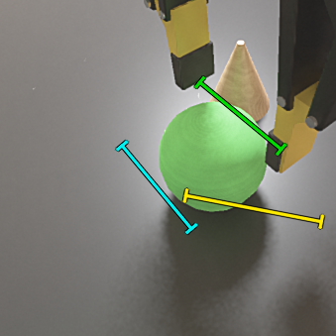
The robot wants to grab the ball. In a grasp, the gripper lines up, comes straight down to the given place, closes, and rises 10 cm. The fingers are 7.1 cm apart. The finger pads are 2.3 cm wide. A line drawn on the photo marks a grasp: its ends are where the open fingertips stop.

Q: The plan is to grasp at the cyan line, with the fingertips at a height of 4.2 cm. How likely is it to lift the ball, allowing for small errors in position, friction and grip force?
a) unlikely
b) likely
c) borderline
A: a
